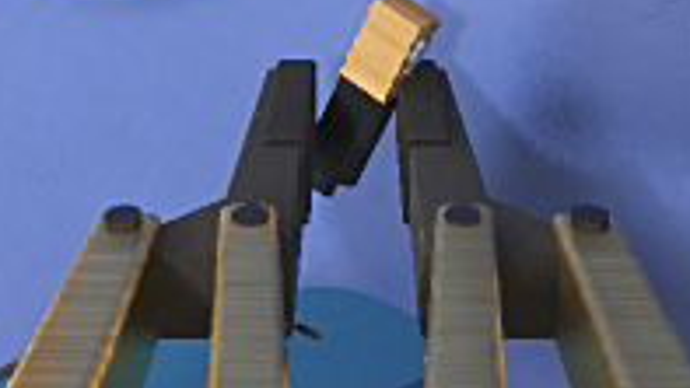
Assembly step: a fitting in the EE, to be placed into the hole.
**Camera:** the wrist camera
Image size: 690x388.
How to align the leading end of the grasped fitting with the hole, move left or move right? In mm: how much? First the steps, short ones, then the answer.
Leading end at (319, 189), hole at (307, 331)
Gap along the axis ≈ 26.2 mm
Pushed straight in, it lands at (298, 334)
Its miss has a component of 8.5 px left
Scale that way ≈ 5.76 px/mm
Offset = 8.5 / 5.76 = 1.5 mm
So: right, 1.5 mm
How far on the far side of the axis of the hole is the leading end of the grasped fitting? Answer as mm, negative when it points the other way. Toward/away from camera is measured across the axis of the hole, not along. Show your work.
Leading end at (319, 189), hole at (307, 331)
Gap along the axis ≈ 26.2 mm
Pushed straight in, it lands at (298, 334)
Its miss has a component of 3.9 px towards the camera
Scale that way ≈ 2.7 px/mm
Offset = 3.9 / 2.7 = 1.4 mm
So: -1.4
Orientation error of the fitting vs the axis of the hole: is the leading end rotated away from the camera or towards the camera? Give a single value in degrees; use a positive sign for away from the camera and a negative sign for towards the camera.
14
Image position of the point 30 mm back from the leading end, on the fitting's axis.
(391, 45)
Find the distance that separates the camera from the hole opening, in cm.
20.1 cm
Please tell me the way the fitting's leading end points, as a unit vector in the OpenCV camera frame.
[-0.40, 0.85, 0.35]
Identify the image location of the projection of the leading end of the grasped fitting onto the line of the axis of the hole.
(328, 187)
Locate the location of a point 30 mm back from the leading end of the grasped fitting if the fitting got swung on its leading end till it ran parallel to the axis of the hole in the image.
(343, 17)
